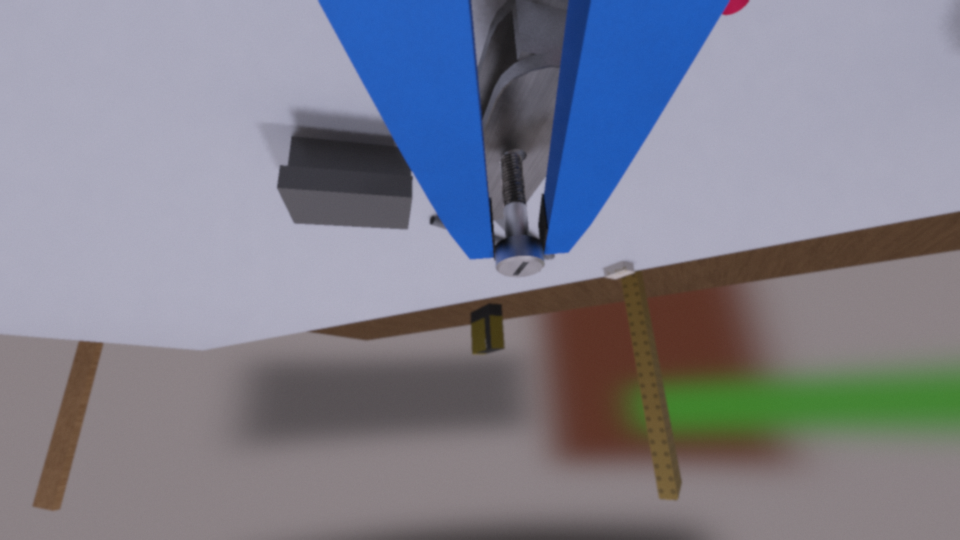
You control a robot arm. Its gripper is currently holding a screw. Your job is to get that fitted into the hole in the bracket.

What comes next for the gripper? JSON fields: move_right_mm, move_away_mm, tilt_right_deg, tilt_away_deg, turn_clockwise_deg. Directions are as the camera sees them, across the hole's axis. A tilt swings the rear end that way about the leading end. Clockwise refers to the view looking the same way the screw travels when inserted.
{"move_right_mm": 1.5, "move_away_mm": 0.8, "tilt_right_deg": 0, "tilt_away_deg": 5, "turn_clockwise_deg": 0}
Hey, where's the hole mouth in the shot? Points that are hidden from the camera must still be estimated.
(514, 156)
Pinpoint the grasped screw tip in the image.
(510, 159)
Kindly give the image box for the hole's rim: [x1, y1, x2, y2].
[502, 149, 526, 163]
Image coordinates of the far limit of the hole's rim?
(515, 163)
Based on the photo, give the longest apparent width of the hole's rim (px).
24 px
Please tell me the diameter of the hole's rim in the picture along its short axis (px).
14 px
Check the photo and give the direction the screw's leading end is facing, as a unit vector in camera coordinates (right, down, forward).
[-0.04, -0.92, 0.40]
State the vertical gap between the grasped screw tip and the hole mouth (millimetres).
1.6 mm
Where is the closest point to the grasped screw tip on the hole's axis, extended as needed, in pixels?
(514, 160)
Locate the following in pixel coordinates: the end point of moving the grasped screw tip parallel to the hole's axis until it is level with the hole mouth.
(510, 155)
